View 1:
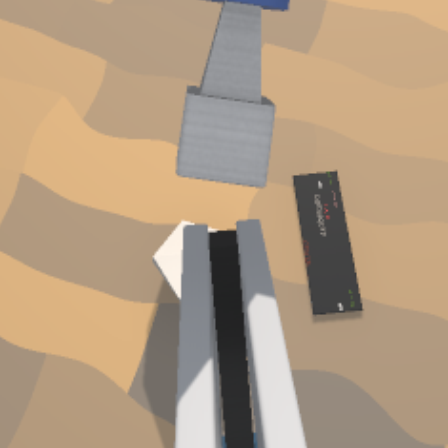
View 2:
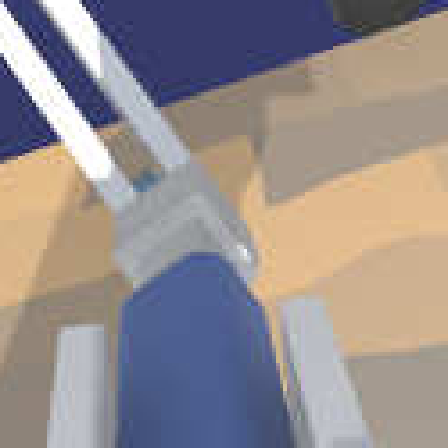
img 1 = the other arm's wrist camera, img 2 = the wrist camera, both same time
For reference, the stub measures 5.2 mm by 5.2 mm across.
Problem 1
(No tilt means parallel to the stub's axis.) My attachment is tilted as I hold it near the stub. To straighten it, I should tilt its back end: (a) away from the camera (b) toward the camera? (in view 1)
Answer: b
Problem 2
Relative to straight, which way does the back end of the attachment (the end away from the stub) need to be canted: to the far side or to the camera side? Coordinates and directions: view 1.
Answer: Camera side
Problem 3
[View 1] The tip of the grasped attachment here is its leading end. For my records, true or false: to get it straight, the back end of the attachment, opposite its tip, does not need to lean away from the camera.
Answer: True
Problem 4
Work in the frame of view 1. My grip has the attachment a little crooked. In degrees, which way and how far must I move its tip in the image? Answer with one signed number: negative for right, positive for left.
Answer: -13°
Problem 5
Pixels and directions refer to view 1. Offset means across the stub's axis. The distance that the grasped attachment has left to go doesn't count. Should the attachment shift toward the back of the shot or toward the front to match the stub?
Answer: Toward the back
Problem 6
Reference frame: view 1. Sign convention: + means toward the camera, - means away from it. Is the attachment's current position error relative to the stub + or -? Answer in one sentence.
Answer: The error is +.
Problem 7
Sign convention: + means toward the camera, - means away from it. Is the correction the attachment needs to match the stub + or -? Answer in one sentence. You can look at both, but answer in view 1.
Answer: The correction is -.
